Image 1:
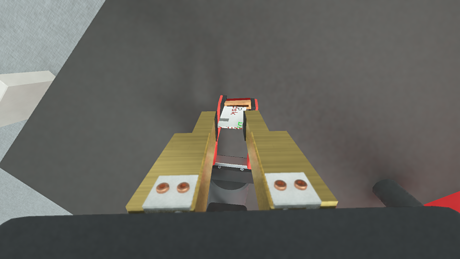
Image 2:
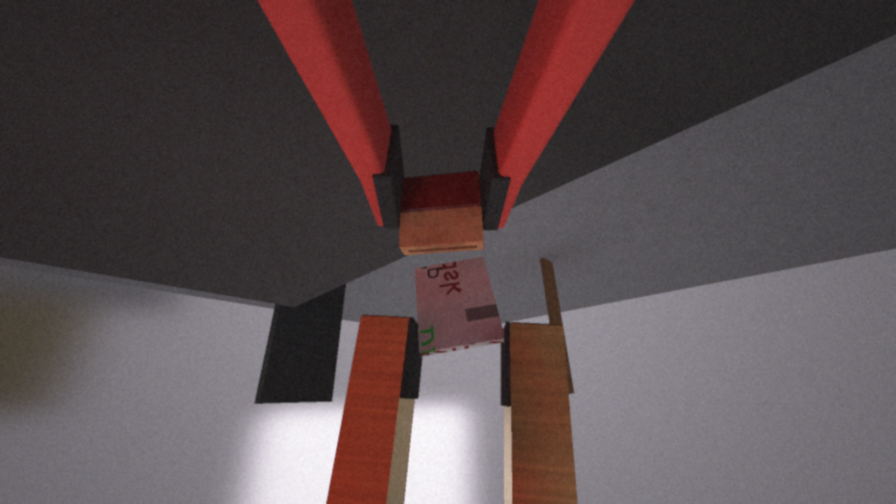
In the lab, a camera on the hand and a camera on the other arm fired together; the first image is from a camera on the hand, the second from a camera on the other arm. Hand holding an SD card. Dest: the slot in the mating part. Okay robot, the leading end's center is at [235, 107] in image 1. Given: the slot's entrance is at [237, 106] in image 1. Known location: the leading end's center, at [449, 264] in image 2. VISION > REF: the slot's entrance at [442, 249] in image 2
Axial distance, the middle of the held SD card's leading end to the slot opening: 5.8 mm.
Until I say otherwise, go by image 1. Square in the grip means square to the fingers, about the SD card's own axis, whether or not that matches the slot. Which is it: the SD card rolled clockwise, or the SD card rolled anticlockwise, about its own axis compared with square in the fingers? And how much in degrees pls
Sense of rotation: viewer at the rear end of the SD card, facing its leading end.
4.4° anticlockwise

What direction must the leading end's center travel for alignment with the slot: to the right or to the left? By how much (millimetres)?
2.3 mm right

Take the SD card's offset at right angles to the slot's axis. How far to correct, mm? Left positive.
-2.3 mm

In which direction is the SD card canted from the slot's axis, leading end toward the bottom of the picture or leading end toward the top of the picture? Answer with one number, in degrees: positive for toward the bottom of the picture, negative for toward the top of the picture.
-23.4

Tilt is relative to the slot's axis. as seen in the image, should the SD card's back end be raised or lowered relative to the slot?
it should be raised.

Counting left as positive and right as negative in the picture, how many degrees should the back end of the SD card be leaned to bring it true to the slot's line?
-6.7°
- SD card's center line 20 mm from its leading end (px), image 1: [231, 119]
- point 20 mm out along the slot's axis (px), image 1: [236, 110]
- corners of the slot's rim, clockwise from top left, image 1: [226, 105], [248, 104], [248, 106], [226, 107]
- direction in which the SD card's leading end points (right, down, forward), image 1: [0.19, -0.70, 0.69]
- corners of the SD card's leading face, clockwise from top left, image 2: [414, 268], [483, 256], [483, 260], [416, 272]
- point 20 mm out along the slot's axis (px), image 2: [443, 304]
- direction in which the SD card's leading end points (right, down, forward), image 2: [-0.11, -0.70, 0.71]
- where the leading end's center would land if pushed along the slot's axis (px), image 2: [448, 248]
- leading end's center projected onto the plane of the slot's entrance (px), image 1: [235, 106]
